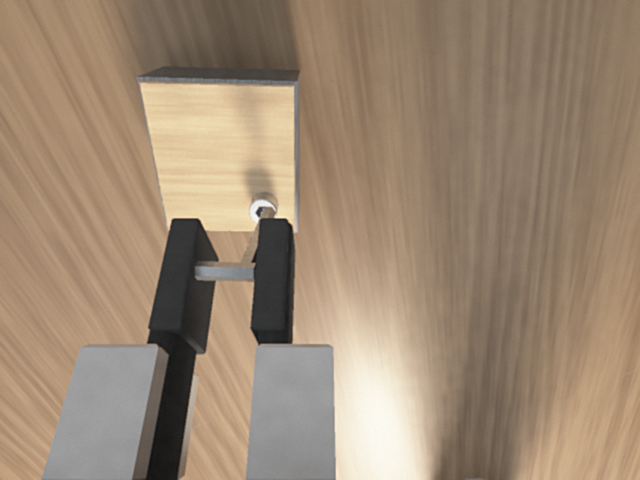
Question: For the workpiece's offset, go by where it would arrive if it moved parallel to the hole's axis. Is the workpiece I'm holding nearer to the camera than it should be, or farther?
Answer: It's nearer than it should be.
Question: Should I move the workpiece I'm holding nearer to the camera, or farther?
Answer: I should move it farther.
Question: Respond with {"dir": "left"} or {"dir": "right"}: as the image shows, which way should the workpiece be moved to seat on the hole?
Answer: {"dir": "left"}
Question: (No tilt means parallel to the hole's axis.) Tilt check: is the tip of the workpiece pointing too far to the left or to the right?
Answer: right
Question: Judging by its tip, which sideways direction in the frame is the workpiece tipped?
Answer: Right
